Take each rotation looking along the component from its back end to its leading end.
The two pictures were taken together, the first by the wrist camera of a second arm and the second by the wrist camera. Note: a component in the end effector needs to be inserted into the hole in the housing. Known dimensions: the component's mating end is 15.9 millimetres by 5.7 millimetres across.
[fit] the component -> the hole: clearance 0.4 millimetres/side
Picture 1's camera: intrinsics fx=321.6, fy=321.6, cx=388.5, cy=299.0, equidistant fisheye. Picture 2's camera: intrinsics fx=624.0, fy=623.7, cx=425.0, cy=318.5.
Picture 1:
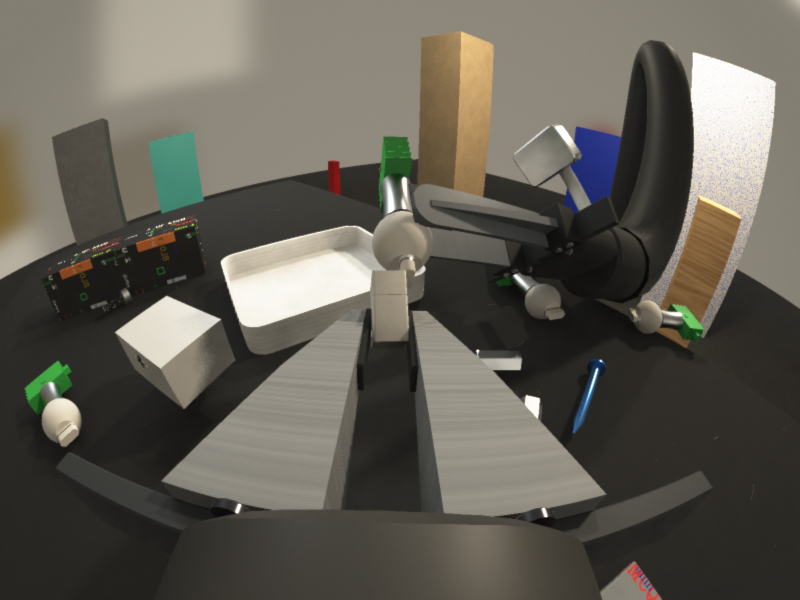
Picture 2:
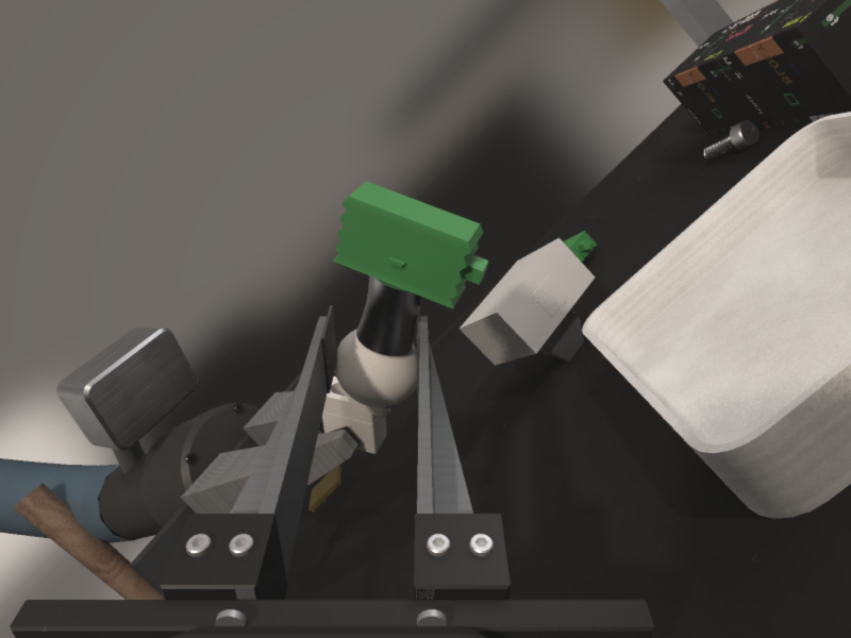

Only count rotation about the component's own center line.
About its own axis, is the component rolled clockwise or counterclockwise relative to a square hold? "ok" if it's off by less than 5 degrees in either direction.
Clockwise
